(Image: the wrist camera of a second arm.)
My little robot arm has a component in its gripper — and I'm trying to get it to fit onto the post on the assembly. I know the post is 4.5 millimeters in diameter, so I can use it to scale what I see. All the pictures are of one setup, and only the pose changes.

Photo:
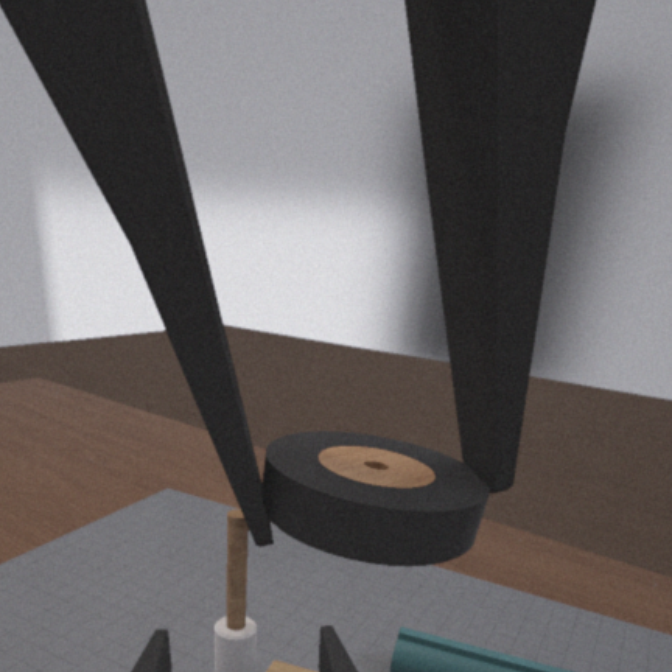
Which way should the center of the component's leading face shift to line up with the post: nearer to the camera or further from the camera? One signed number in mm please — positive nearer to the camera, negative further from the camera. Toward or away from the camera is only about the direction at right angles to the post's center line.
-2.1
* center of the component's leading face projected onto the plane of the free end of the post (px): [363, 526]

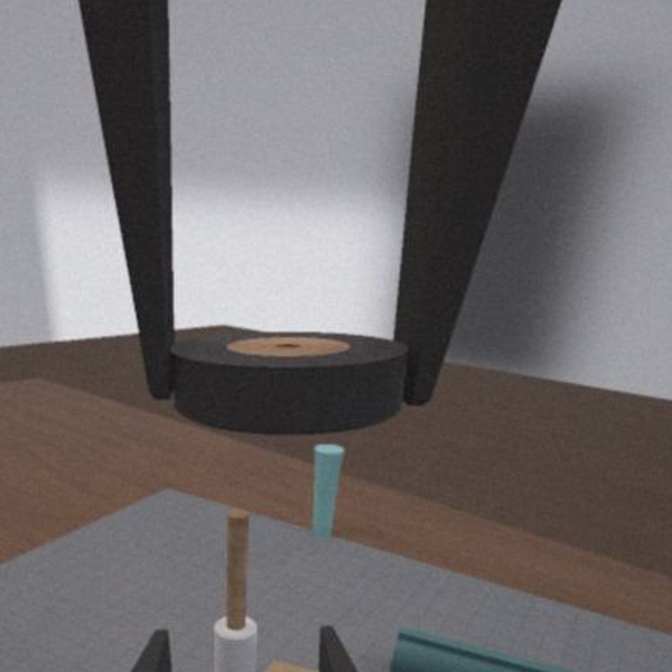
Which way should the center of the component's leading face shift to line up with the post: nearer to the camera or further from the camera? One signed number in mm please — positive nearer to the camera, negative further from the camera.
0.6
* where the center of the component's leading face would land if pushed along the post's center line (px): [281, 514]

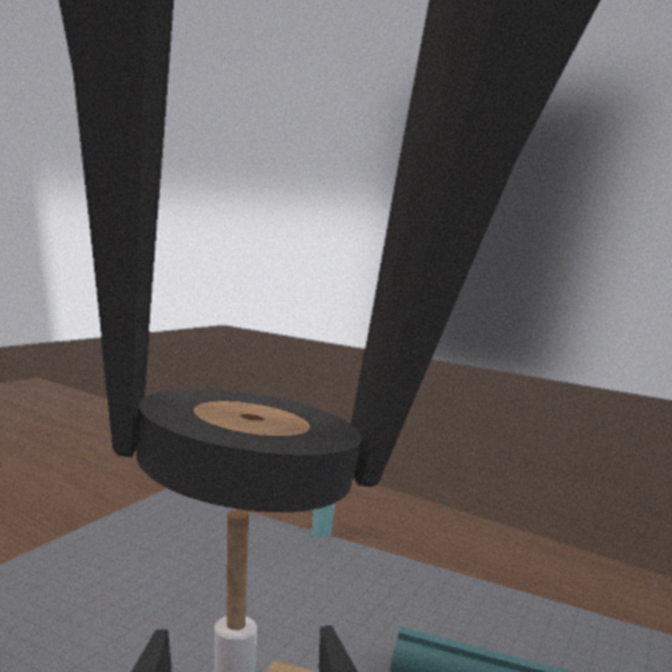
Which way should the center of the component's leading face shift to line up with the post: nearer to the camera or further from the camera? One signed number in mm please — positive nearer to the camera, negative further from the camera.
0.2
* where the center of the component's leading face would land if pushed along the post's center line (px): [243, 513]

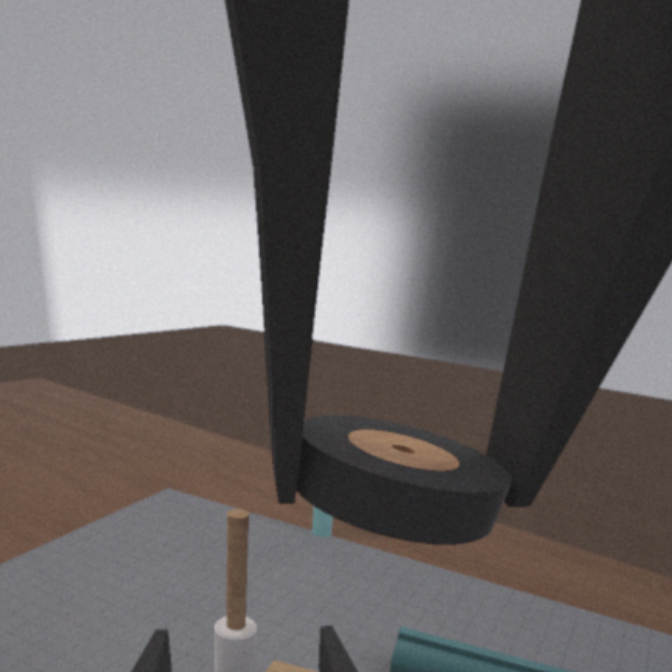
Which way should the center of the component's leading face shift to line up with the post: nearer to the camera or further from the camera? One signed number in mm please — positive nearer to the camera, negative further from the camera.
5.0
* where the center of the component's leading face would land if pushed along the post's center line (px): [385, 515]

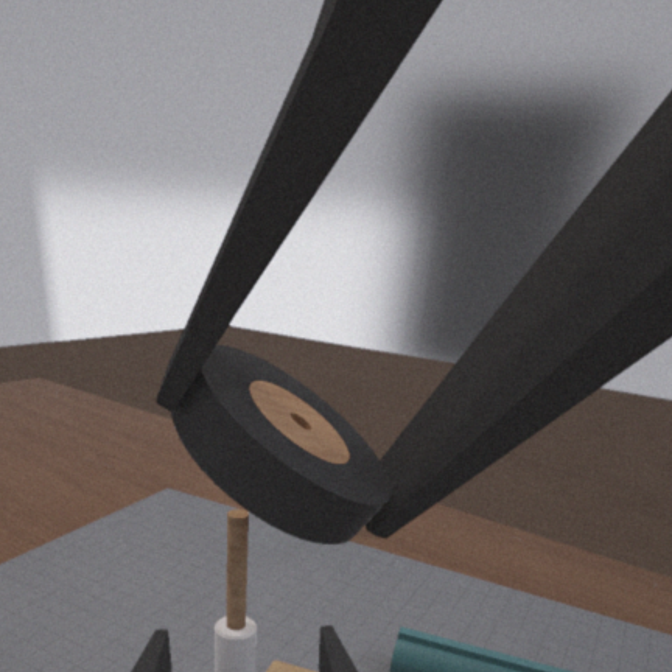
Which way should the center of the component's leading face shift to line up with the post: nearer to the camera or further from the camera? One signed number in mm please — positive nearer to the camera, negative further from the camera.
-4.6
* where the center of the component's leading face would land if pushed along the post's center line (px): [265, 523]
